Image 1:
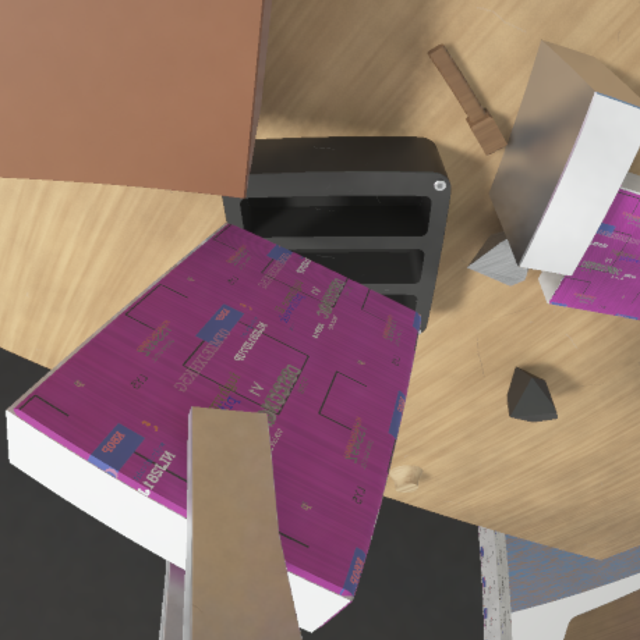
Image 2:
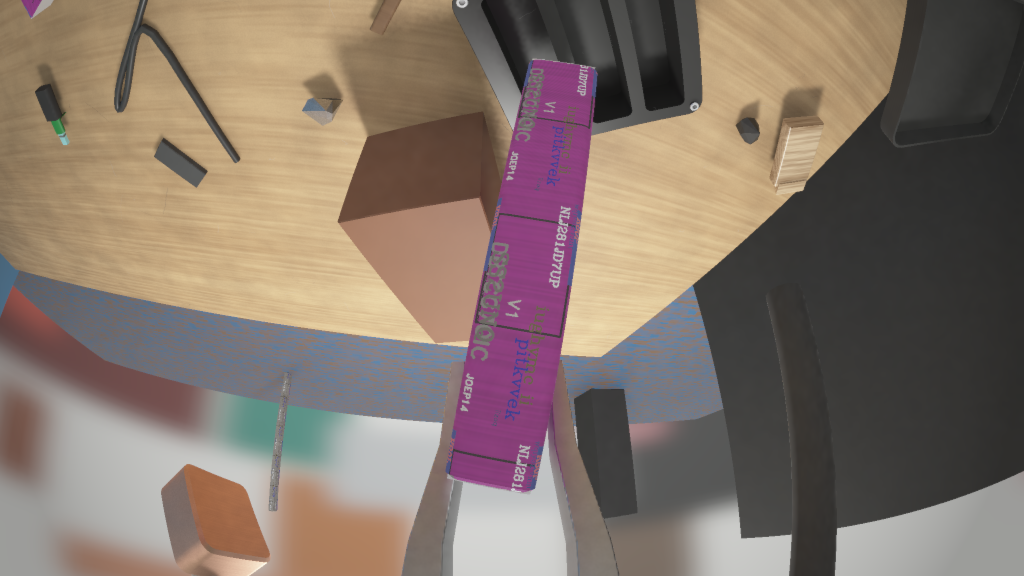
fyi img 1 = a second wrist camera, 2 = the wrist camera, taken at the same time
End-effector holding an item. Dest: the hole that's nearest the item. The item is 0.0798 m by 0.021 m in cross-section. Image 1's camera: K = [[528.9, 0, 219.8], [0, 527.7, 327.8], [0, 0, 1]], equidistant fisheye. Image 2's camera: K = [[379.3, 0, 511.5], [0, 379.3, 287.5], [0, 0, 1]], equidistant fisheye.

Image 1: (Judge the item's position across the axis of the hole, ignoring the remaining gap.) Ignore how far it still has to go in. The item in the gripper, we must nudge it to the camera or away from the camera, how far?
To the camera, 1.8 mm.

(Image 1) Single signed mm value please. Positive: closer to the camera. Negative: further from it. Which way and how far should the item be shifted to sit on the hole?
1.8

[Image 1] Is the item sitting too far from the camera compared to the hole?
Yes

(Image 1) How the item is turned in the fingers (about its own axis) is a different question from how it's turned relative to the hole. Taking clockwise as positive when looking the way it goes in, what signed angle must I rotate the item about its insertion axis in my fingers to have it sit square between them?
3°

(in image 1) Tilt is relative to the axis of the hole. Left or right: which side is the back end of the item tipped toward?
Left

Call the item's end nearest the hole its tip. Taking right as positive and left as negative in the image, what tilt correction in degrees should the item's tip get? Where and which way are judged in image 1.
-14°

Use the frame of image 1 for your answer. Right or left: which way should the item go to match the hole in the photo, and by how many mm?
Right, 9.0 mm

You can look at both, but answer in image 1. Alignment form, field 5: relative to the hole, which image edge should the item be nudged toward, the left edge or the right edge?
Right edge

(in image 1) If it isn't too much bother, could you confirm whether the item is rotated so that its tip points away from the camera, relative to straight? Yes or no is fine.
Yes

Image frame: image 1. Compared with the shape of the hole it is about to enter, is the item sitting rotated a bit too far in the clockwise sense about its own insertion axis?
Yes

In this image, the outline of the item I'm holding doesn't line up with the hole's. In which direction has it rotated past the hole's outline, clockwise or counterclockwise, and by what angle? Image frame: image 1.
Clockwise, 20°.

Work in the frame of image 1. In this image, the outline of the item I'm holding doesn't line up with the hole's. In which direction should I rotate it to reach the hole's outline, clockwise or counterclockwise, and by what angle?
Counterclockwise, 20°.
